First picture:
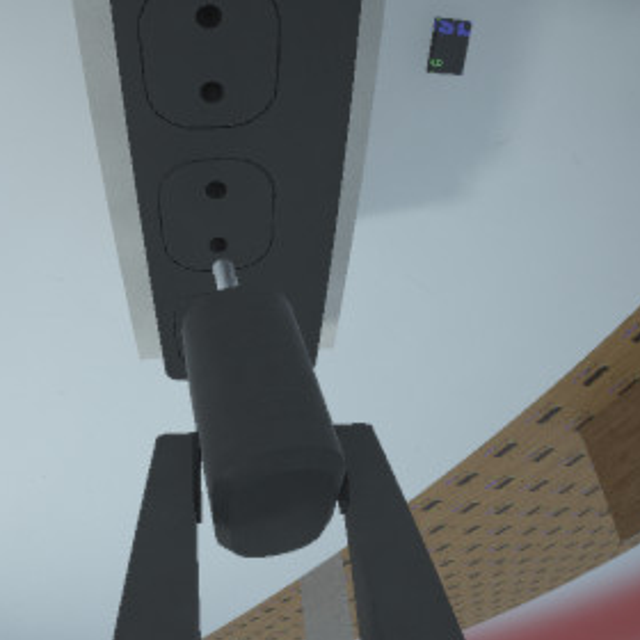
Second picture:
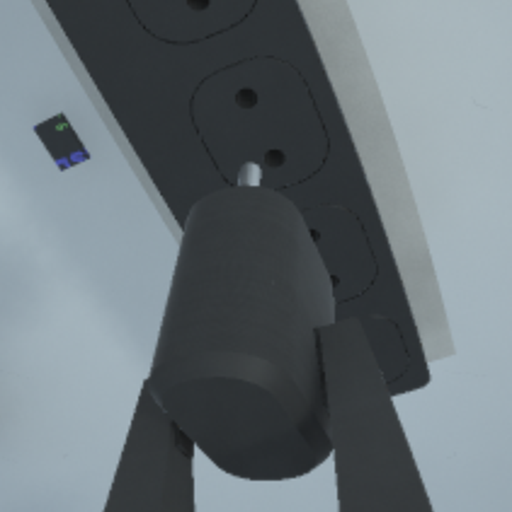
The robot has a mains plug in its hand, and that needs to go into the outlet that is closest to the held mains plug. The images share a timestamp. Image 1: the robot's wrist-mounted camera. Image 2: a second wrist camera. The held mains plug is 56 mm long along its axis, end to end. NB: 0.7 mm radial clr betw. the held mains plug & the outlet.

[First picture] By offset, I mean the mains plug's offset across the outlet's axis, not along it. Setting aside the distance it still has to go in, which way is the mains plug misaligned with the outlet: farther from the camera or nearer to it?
Nearer
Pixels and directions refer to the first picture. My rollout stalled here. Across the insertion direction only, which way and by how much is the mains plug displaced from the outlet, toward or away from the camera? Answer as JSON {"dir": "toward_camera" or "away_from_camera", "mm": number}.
{"dir": "toward_camera", "mm": 1.8}
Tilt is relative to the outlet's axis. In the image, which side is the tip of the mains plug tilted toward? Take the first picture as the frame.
Left
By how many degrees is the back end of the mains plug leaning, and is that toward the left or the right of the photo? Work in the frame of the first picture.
6.7°, toward the right.
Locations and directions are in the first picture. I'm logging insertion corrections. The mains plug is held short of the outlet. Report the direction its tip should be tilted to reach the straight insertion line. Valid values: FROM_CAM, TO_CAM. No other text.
TO_CAM
